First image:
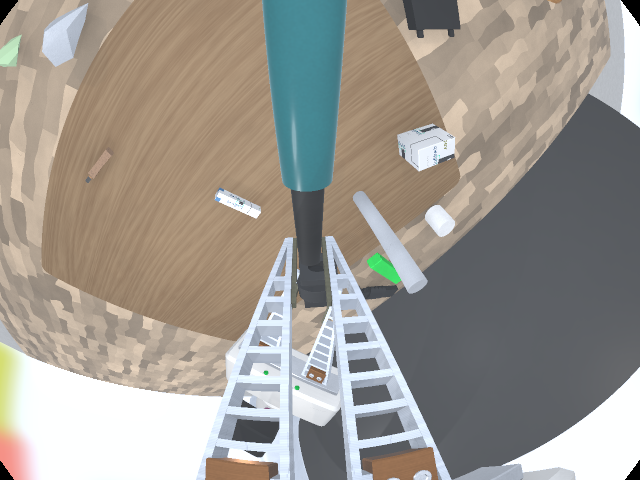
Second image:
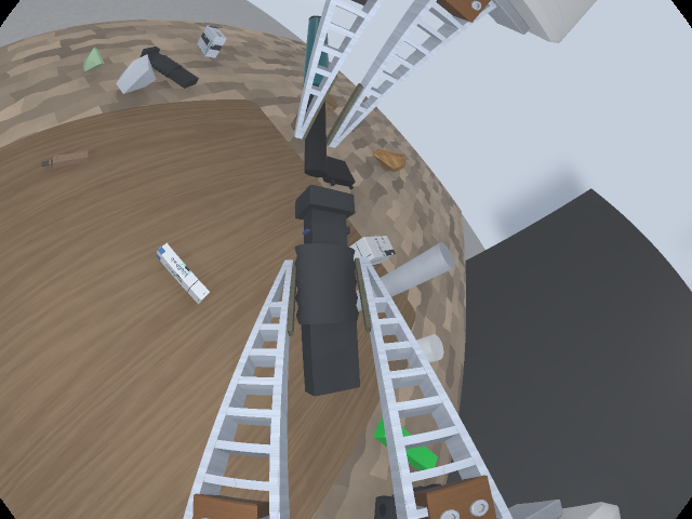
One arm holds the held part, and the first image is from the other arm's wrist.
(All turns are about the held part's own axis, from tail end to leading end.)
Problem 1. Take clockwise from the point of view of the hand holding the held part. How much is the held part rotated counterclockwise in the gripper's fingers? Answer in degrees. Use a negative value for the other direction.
-29
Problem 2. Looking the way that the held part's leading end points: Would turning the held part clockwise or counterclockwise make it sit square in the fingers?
Counterclockwise
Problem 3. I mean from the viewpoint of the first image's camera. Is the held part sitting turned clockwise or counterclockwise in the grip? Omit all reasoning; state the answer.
Counterclockwise
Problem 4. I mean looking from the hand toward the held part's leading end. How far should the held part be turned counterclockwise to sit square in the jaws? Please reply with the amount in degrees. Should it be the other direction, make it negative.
29
